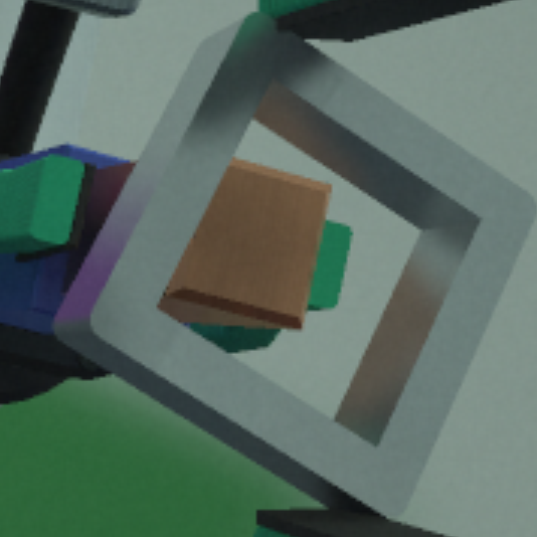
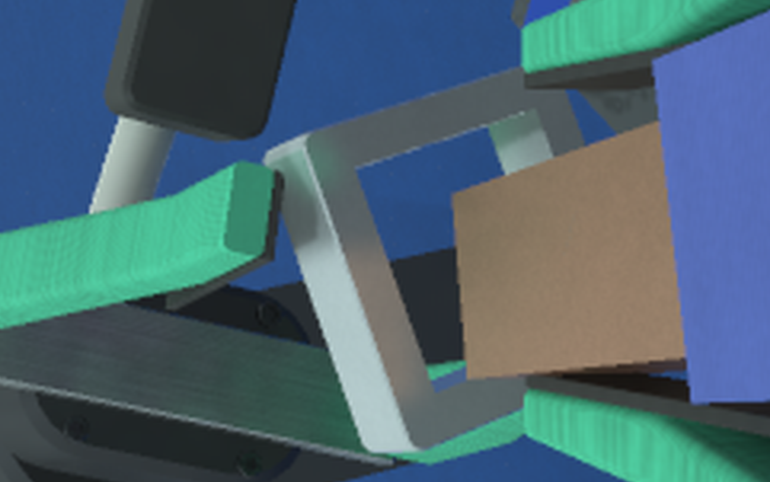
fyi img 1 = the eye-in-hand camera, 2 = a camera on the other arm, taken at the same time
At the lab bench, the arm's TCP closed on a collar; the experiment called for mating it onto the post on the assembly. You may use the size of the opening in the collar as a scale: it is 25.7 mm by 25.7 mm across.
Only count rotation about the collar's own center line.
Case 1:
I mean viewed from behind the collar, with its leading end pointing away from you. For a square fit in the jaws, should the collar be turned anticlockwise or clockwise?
anticlockwise
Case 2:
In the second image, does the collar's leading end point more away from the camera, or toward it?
toward
